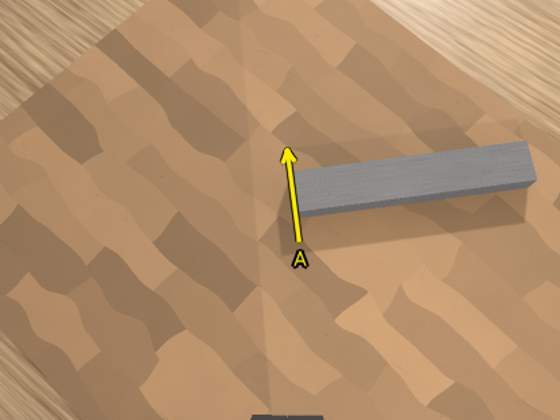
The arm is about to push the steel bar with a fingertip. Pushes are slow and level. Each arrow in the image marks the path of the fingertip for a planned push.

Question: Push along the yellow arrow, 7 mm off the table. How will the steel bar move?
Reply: It slides, and turns clockwise by about 25° (seen from above).

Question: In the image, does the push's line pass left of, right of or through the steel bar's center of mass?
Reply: Left of it

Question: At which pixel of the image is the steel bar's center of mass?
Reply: (409, 180)

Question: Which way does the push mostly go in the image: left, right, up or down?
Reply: up

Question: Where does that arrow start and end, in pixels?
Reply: From (299, 240) to (287, 150)
